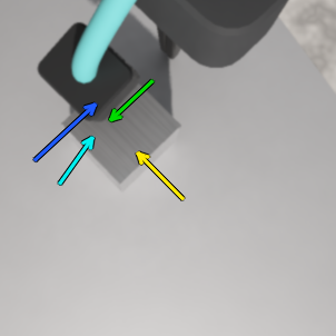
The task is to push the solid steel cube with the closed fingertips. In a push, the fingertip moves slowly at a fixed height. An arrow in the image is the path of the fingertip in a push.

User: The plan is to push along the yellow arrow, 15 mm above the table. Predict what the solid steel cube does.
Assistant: It slides along with almost no turn.
